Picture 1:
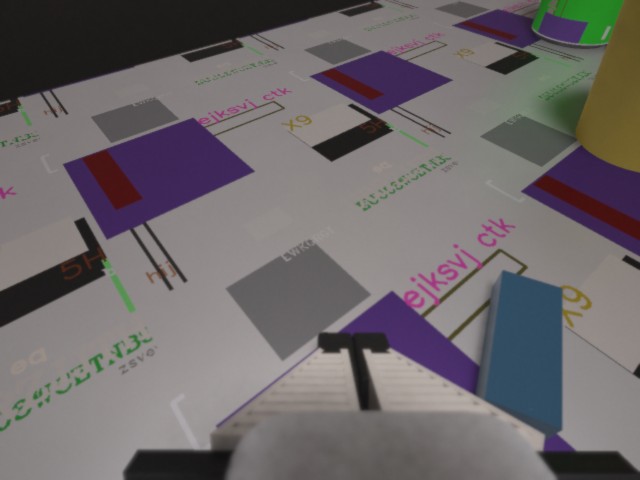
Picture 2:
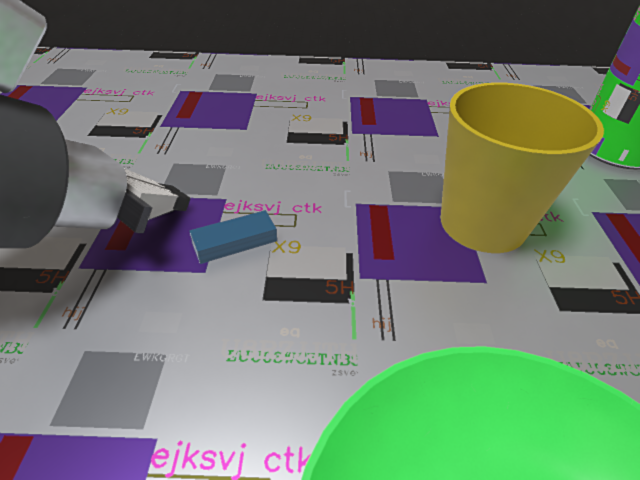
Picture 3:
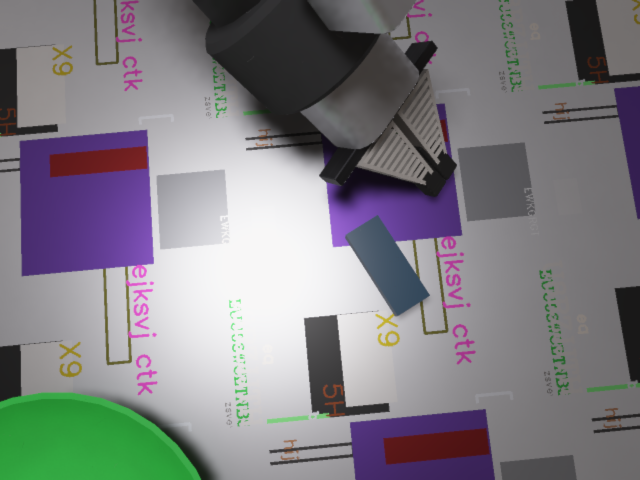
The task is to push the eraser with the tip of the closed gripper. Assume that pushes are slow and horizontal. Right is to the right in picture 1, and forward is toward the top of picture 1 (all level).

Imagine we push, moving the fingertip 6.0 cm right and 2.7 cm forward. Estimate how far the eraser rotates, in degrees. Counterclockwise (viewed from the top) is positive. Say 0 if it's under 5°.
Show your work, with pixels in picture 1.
The push goes from (351, 346) to (506, 280).
In picture 1, it goes mostly right.
The center of mass is at (520, 345).
The push's line passes above the center of mass.
Pushing right, above the center of mass, turns it clockwise.
Answer: -20
